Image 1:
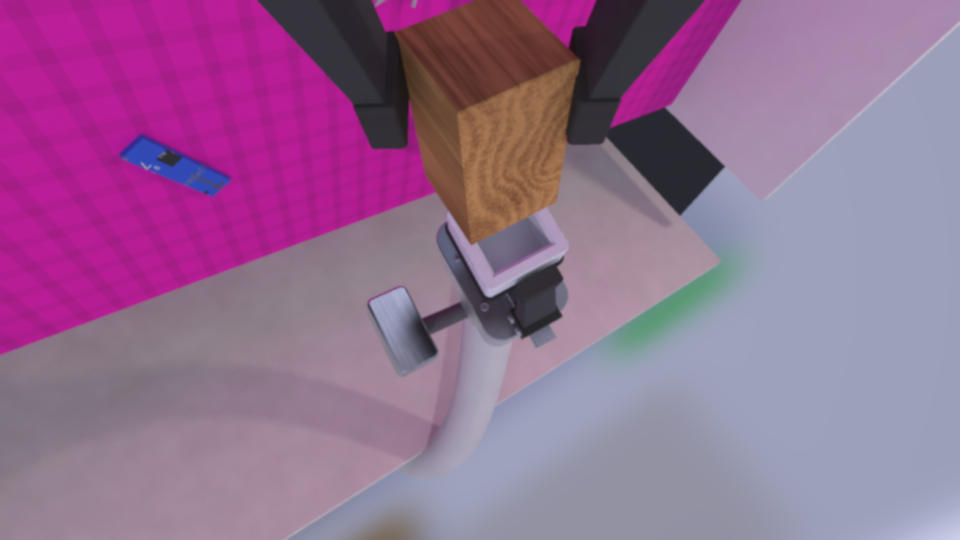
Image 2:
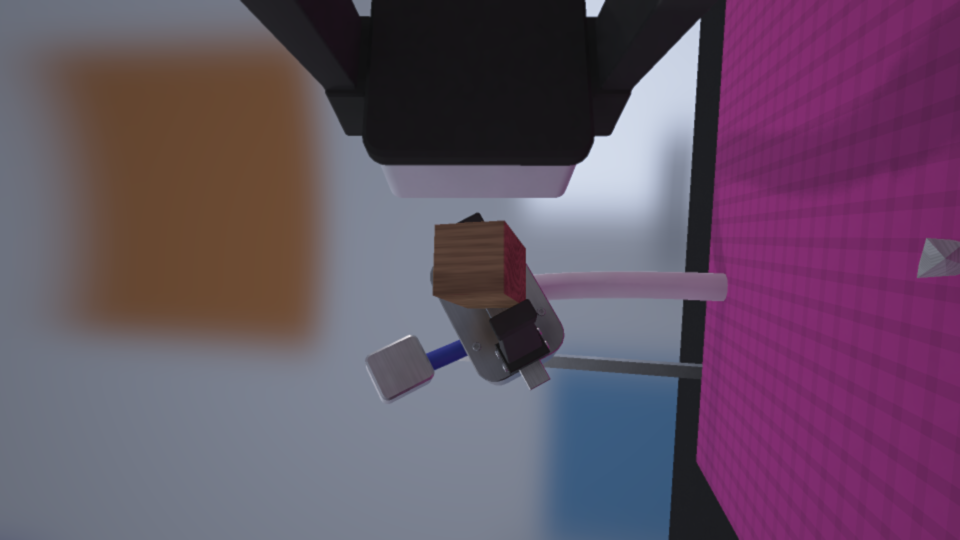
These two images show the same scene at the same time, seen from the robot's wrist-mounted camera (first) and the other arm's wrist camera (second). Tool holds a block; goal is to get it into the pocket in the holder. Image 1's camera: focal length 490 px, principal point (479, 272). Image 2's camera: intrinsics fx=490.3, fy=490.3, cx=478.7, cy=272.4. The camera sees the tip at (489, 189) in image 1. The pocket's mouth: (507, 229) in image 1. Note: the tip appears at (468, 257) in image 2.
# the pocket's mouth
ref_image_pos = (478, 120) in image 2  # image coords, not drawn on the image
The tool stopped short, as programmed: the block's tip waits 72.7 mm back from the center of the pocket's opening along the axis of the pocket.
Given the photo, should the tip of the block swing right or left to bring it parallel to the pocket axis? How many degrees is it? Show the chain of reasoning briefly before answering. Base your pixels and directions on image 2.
Tip at (468, 257)
30 mm back along its center line: (486, 271)
If it were straight, that would be at (469, 277)
The difference has a component of 17.7 px right
At about 2.26 px/mm, that's 17.7 / 2.26 = 7.8 mm
Its back end leans asin(7.8 / 30) = 15° that way, so its tip points left
Final answer: right, 15 degrees

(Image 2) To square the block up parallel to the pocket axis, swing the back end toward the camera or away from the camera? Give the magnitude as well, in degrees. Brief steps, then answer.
Tip at (468, 257)
30 mm back along its center line: (486, 271)
If it were straight, that would be at (469, 277)
The difference has a component of 4.6 px away from the camera
At about 2.18 px/mm, that's 4.6 / 2.18 = 2.1 mm
Its back end leans asin(2.1 / 30) = 4° that way, so its tip points toward the camera
Final answer: toward, 4 degrees

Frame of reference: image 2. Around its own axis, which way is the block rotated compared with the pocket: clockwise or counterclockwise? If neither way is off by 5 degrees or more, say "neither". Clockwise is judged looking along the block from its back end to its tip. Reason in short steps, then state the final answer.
Across its tip, its midline runs from (467, 294) to (468, 222)
Matched to the pocket, that would run from (468, 294) to (467, 222)
So it's rolled about 1° counterclockwise
Final answer: neither

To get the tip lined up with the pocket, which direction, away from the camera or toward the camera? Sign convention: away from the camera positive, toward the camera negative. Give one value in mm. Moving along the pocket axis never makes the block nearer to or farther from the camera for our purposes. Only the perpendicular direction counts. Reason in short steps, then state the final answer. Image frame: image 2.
Image 2: tip at (468, 257), pocket at (478, 120)
Image 1: tip at (489, 189), pocket at (507, 229)
Let g be the gap along the axis, d the offset away from image 2's camera, and s the offset to the right in image 2
s ≈ -4.4 mm
In image 2 it looks 50.6 mm out along the axis: 0.53 g - 0.85 d - 0.03 s = 50.6
In image 1 it looks 10.4 mm out along the axis: 0.3 g + 0.61 d + 0.73 s = 10.4
Solving: g = 73.2 mm, d = -13.7 mm
Final answer: 13.7

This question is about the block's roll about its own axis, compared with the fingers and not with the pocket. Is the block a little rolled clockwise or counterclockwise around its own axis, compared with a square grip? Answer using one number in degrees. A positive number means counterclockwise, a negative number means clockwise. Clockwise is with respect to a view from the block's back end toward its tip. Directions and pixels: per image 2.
29

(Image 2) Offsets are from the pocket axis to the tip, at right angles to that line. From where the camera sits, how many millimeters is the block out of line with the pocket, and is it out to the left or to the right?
4.4 mm, to the left
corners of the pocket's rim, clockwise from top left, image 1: (463, 216), (519, 188), (551, 242), (494, 272)
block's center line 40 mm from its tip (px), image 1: (485, 81)
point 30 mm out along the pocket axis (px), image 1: (512, 206)
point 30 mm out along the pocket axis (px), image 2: (478, 174)
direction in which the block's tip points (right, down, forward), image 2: [-0.26, -0.17, -0.95]
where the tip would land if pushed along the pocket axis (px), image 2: (462, 171)
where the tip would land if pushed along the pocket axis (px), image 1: (483, 251)
